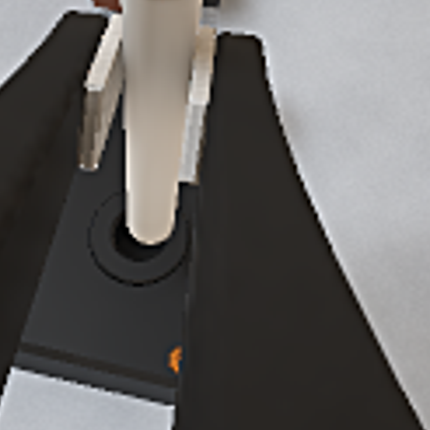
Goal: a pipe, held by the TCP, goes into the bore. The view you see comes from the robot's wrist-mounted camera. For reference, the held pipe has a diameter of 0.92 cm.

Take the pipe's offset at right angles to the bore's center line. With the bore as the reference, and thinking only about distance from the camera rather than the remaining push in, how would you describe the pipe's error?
Closer to the camera than the target
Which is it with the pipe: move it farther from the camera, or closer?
Move it farther from the camera, 5 mm.
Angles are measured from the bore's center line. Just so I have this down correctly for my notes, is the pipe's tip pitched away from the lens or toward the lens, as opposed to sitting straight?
Away
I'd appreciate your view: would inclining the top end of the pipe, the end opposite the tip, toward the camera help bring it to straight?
No
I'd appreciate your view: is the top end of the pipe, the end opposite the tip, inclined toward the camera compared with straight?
Yes
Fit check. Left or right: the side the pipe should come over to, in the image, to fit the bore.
Left
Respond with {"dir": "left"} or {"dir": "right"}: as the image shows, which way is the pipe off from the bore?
{"dir": "right"}
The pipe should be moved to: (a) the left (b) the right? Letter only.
a
